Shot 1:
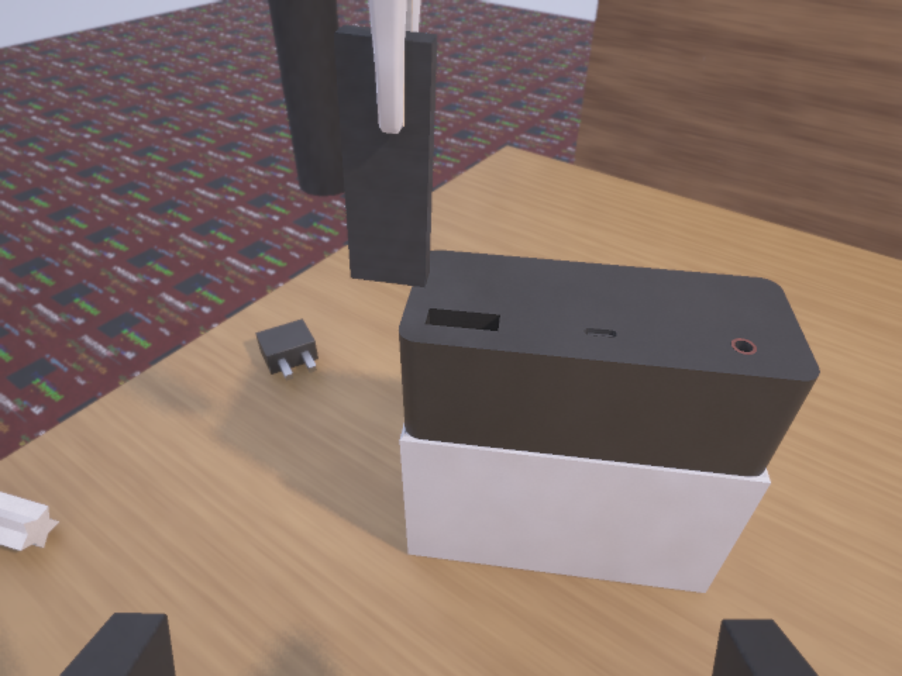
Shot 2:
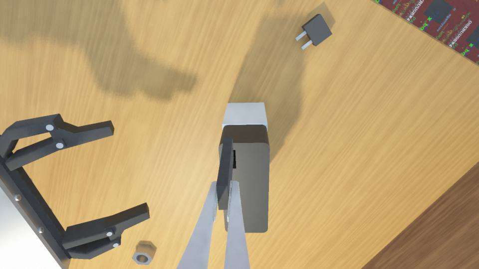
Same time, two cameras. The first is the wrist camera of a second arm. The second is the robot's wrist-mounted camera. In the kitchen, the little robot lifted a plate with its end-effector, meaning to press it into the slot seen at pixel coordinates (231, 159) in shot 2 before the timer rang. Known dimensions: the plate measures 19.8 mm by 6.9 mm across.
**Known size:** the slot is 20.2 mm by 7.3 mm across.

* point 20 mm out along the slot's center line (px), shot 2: [230, 172]

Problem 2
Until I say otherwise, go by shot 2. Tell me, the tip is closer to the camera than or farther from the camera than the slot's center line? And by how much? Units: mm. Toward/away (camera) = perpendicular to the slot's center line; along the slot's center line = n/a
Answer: closer, 19.2 mm

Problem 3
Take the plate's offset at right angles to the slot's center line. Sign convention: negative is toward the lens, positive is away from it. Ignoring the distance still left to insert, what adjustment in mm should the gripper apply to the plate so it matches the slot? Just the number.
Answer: 19.2
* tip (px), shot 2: [228, 147]
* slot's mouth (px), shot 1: [463, 319]
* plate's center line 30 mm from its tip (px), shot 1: [388, 169]
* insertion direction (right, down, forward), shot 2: [0.02, -0.44, 0.90]
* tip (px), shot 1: [390, 276]
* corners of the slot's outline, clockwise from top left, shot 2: [227, 149], [235, 149], [236, 168], [228, 168]
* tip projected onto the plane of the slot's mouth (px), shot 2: [230, 140]

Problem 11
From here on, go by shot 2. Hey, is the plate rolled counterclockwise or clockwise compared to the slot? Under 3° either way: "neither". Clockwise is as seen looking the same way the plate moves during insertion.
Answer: neither
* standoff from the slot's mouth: 12.9 mm
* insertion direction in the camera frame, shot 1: [-0.02, 0.75, 0.66]

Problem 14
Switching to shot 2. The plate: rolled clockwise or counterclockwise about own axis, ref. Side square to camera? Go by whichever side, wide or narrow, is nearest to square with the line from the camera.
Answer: counterclockwise
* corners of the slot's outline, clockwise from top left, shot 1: [429, 308], [500, 314], [498, 331], [424, 324]
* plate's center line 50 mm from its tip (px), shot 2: [224, 188]

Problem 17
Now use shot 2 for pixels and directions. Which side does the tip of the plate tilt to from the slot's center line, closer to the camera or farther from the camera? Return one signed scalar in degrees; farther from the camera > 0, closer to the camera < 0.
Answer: -2.3

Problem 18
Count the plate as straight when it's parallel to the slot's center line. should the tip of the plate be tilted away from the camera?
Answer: yes
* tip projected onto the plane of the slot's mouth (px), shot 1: [393, 314]
